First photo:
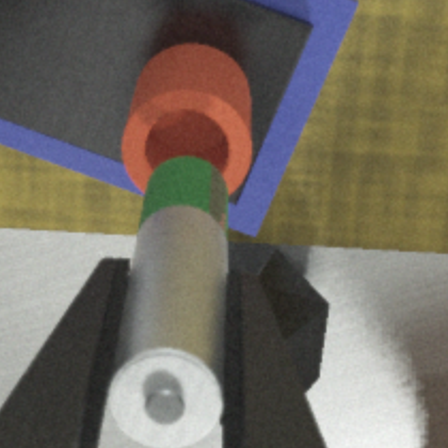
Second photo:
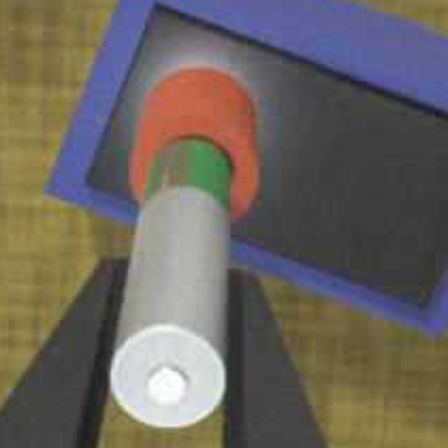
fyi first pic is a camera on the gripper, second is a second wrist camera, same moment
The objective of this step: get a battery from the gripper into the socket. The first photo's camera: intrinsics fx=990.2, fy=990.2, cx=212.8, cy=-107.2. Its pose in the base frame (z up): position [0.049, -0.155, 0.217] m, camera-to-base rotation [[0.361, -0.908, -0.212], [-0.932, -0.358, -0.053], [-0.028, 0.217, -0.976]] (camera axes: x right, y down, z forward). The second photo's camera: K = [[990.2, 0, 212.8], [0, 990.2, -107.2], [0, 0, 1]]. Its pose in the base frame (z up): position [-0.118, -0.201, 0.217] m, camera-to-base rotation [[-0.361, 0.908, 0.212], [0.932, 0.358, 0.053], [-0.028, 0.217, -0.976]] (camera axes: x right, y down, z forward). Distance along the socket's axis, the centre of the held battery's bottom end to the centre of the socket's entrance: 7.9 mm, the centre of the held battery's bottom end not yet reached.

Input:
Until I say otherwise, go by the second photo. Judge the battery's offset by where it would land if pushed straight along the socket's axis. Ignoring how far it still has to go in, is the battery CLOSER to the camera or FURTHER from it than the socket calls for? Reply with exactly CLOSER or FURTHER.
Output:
CLOSER
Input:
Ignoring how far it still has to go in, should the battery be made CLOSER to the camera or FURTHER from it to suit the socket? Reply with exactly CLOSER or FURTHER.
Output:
FURTHER
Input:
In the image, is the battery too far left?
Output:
Yes
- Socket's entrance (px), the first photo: (186, 150)
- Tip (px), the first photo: (187, 193)
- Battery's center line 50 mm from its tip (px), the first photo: (165, 401)
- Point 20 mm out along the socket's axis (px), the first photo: (179, 209)
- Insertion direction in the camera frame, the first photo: [0.03, -0.22, 0.98]
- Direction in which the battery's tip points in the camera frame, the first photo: [0.03, -0.22, 0.98]
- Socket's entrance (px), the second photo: (193, 174)
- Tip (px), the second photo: (188, 176)
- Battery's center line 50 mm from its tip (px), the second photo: (167, 379)
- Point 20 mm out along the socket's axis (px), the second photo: (188, 236)
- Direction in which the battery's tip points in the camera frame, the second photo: [0.03, -0.22, 0.98]
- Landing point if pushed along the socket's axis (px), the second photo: (191, 154)
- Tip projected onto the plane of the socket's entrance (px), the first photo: (189, 170)
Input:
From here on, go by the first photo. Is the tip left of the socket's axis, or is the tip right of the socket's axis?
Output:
Right
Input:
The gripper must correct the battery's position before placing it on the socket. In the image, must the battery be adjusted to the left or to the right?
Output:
To the left
